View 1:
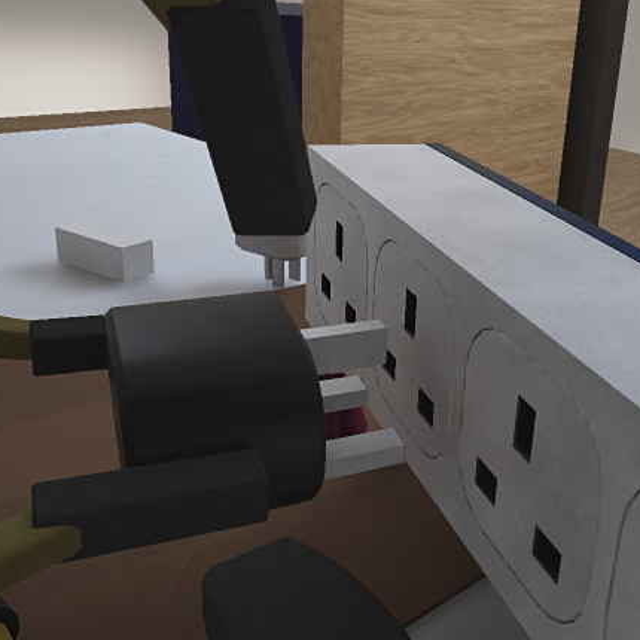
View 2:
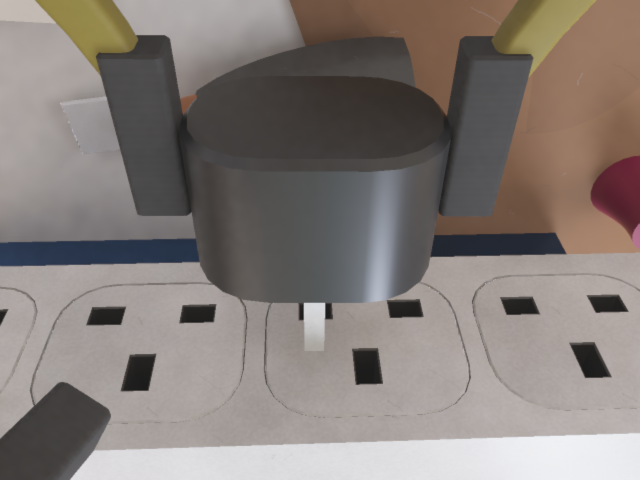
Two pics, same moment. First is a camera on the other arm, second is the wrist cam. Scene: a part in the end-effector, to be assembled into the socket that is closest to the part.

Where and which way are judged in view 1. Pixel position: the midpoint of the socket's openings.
(408,345)

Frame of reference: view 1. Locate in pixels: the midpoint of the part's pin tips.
(383,375)

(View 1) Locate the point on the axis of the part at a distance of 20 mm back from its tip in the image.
(281,391)

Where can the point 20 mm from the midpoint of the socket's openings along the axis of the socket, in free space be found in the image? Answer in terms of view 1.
(317,357)

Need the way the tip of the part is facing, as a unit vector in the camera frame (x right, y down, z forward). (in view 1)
[0.87, -0.10, 0.48]

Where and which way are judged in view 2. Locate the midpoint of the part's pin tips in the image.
(314,311)

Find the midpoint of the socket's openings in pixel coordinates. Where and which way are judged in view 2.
(363,339)

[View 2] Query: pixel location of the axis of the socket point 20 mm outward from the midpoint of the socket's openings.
(369,278)

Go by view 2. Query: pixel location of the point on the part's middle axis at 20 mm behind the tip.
(314,241)

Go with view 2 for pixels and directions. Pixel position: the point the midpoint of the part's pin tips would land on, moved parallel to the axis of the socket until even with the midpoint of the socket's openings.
(314,341)

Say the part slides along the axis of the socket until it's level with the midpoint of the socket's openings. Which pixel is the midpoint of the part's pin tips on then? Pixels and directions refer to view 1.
(429,368)

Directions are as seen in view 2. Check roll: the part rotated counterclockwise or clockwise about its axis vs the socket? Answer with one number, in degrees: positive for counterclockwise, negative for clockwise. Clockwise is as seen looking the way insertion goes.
-1.9

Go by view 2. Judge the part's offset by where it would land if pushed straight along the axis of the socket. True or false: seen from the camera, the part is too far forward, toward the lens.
True

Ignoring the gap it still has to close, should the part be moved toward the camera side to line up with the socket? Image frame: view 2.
No

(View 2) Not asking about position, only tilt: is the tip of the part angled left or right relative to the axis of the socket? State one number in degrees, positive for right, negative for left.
-0.2

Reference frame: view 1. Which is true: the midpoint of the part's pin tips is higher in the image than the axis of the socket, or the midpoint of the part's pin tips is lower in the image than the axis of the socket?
Lower

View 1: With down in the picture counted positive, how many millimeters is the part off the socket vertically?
5.4 mm
